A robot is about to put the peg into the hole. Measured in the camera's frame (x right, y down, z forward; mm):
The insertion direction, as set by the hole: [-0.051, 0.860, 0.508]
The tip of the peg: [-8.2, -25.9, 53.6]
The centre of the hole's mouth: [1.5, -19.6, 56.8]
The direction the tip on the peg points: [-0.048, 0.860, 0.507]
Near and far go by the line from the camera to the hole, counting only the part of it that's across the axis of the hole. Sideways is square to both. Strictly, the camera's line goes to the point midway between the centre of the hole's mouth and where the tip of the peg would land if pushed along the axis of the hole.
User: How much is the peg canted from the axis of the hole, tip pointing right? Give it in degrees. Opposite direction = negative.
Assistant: 0.2

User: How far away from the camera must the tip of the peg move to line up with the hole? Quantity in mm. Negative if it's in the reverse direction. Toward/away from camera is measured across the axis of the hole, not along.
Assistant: -0.9

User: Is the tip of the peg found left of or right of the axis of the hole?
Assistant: left
